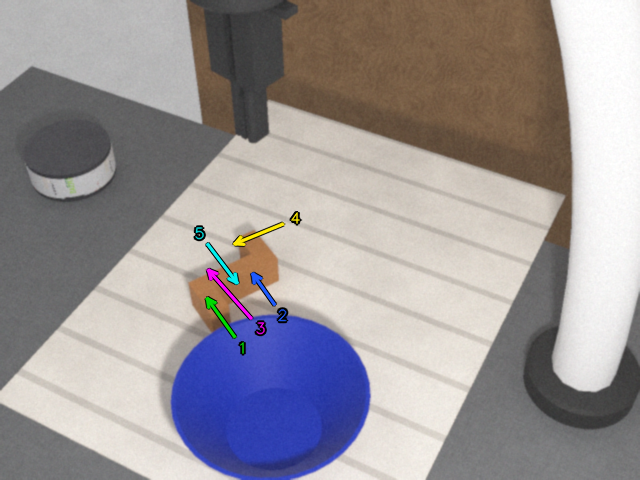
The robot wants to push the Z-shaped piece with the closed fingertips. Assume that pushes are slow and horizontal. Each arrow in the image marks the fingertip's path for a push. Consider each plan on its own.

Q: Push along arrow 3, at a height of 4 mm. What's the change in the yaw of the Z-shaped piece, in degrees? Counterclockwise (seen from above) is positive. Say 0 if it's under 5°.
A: -43

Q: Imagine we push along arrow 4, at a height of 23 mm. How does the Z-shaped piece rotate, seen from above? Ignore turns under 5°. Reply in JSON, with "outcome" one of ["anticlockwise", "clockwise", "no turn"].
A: {"outcome": "anticlockwise"}

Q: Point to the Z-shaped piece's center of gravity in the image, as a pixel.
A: (234, 281)

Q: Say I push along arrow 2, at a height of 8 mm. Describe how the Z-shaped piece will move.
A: It slides, and turns counterclockwise by about 25° (seen from above).
